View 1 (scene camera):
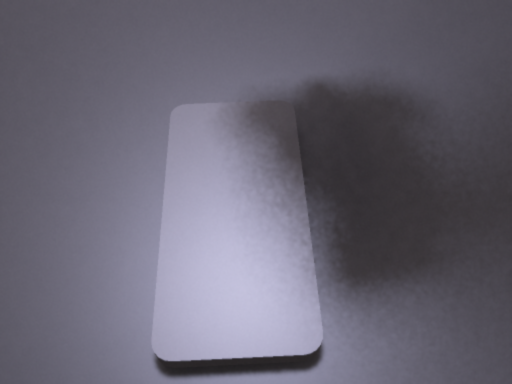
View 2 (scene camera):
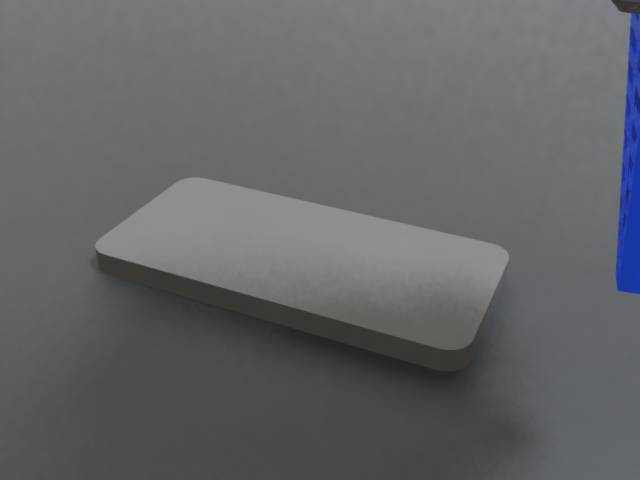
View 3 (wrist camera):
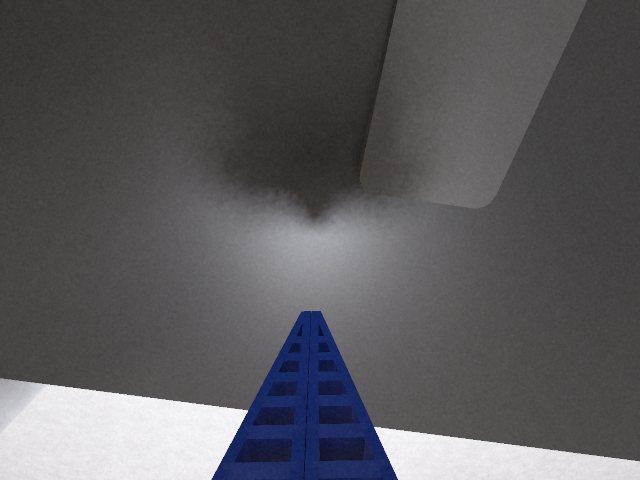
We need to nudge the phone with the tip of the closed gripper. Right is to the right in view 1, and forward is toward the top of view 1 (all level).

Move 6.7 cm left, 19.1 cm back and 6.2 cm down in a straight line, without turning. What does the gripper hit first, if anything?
The phone
